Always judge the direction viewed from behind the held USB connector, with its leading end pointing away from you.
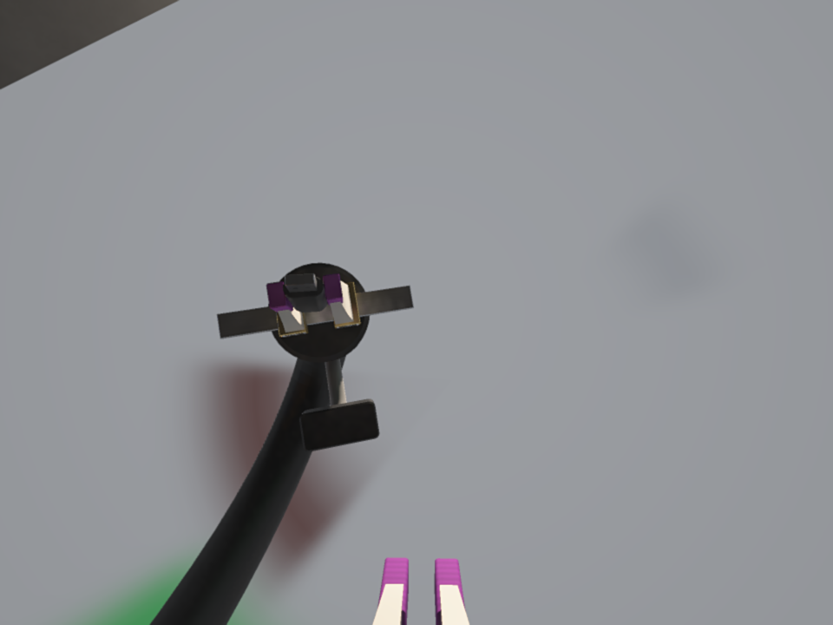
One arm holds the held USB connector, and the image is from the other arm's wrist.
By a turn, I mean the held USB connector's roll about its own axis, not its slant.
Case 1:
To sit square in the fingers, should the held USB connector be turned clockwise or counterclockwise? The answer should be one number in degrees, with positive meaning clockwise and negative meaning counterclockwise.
4.8
